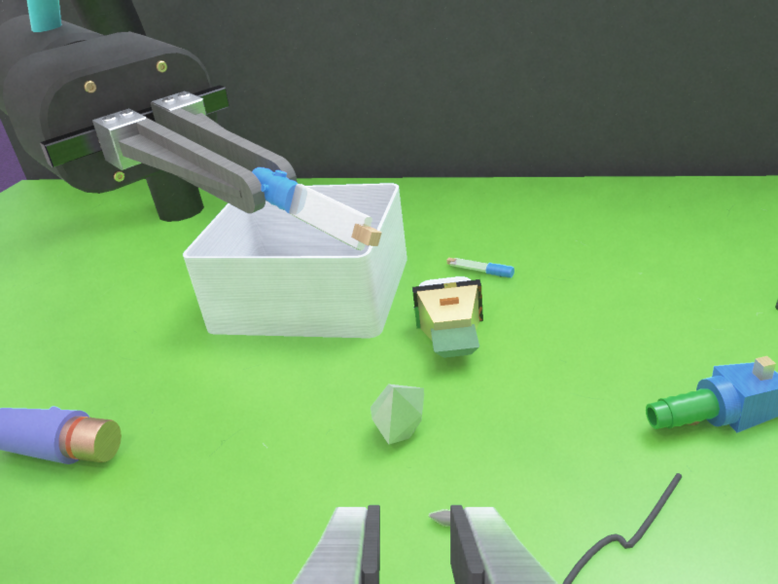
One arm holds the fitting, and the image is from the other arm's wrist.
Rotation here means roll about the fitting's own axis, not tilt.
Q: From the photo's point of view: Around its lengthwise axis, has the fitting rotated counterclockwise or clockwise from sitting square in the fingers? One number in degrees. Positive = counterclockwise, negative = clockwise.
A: -27.5
